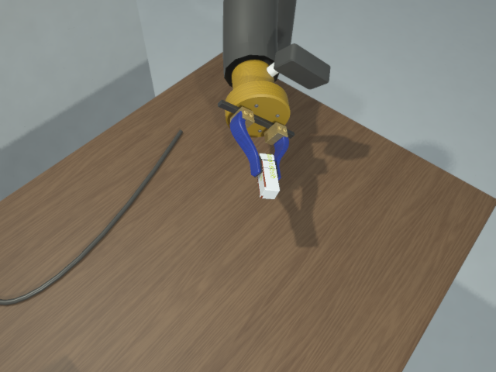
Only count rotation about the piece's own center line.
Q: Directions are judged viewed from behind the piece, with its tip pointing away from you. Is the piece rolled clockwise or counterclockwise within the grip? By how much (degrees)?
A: clockwise, 21°
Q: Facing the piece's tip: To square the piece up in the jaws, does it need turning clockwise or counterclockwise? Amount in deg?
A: clockwise, 21°
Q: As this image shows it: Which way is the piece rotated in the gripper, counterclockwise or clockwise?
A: counterclockwise
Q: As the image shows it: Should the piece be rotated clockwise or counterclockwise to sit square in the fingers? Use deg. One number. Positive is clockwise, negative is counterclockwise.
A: 21
